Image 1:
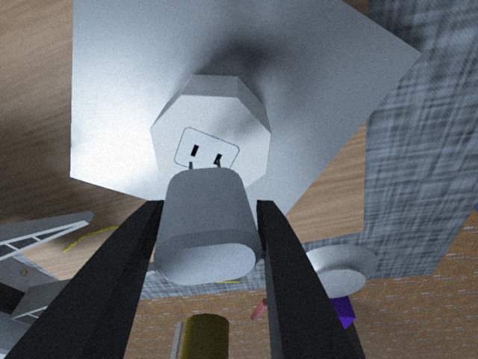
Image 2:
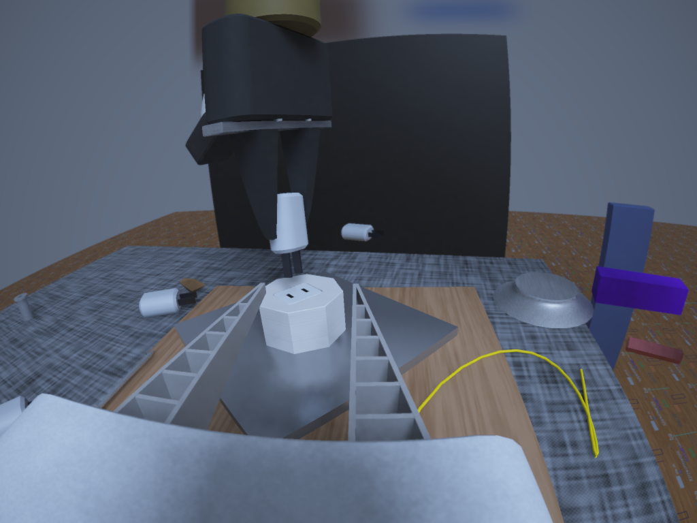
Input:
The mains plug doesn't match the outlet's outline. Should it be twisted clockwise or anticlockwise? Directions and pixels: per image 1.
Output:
clockwise
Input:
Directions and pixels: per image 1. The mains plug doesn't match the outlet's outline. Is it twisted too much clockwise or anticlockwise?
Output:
anticlockwise
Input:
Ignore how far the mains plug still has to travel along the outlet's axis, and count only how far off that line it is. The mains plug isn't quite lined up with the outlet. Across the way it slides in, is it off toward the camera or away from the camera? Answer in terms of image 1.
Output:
toward
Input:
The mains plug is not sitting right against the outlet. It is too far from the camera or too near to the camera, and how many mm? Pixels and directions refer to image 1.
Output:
Too near to the camera, by 2 mm.
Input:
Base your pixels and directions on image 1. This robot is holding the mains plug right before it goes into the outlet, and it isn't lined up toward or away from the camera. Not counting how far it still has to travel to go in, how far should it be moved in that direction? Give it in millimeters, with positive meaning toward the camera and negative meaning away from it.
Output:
-2 mm
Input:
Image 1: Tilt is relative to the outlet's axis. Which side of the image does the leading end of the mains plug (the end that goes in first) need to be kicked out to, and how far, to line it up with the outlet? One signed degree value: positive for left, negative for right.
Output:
-6°
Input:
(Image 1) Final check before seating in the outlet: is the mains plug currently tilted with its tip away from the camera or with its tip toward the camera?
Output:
It is tilted with its tip 9° away from the camera.
